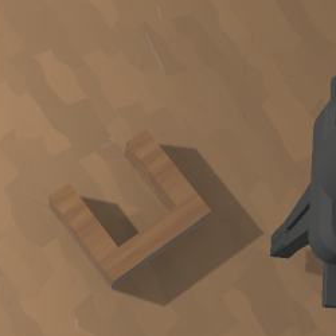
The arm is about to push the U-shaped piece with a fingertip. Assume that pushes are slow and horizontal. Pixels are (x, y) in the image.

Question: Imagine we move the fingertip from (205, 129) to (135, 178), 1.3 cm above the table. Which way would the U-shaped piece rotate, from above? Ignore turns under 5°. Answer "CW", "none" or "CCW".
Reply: CCW
